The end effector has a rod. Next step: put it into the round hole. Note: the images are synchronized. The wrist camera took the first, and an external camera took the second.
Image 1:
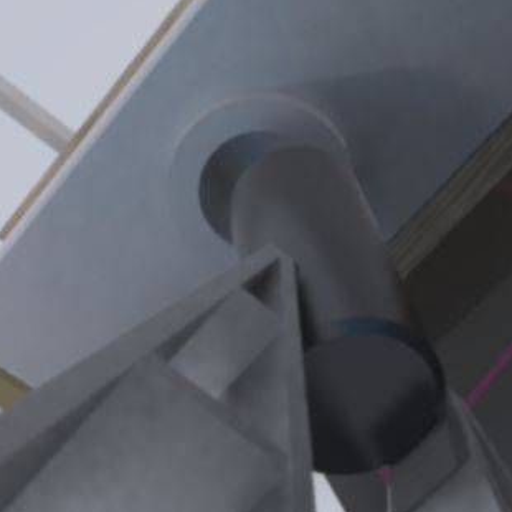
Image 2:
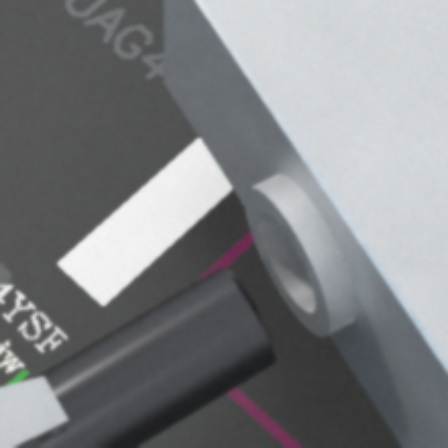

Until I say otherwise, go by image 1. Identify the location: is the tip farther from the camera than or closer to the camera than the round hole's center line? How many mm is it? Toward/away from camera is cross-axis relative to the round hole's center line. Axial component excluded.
1 mm closer

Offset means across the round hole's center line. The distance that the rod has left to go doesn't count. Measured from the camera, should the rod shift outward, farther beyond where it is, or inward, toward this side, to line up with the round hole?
Outward

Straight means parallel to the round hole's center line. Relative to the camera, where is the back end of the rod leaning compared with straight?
Away from the camera

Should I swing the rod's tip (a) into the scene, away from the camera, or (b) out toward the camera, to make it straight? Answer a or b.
a

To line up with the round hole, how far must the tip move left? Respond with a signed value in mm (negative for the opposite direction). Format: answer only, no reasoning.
6

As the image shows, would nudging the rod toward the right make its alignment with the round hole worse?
Yes

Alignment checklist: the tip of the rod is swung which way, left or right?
left

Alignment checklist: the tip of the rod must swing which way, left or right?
right
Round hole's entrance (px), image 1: (262, 193)
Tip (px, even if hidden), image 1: (295, 207)
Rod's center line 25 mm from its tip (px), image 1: (315, 273)
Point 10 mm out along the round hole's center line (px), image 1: (260, 212)
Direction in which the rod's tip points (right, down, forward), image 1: [-0.15, -0.50, 0.85]
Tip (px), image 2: (252, 312)
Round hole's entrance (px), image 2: (286, 262)
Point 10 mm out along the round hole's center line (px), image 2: (244, 284)
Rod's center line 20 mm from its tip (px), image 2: (168, 362)
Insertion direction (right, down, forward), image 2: [0.87, -0.40, 0.27]
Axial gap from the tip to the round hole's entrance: 11 mm
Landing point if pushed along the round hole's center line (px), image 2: (297, 288)
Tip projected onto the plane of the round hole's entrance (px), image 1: (295, 187)

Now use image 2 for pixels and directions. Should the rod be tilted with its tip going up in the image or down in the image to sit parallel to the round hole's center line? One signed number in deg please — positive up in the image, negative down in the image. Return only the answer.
-3.4

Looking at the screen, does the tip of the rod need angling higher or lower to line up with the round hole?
Lower
